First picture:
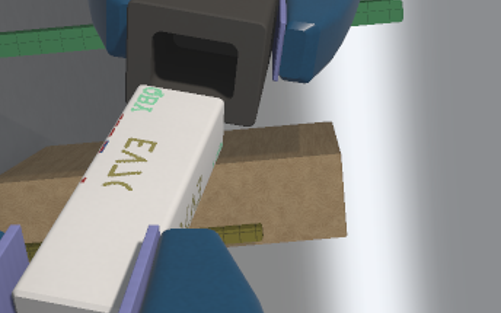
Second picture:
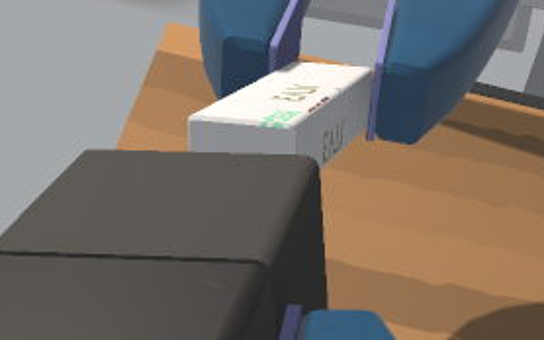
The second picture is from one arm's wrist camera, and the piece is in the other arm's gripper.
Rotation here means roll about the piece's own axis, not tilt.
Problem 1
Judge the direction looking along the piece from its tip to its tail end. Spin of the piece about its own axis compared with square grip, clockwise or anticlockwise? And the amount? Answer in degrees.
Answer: 6 degrees anticlockwise

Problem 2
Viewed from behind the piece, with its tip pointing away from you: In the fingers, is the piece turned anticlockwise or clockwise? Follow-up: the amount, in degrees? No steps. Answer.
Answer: 6 degrees clockwise

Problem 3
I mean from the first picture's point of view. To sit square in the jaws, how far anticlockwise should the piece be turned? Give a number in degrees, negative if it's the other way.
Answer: 6
